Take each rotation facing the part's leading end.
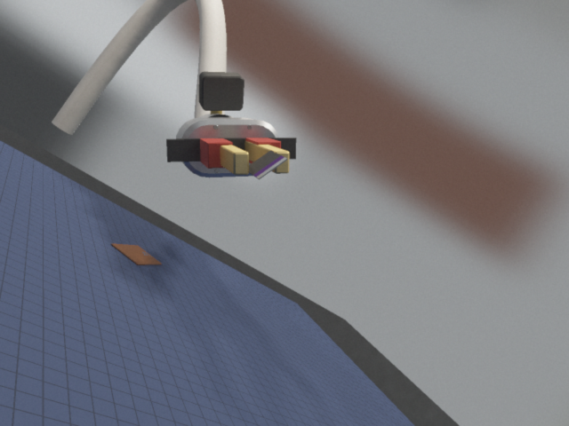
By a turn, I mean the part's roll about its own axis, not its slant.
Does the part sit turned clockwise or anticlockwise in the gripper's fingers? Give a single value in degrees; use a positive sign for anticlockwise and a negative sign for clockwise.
31
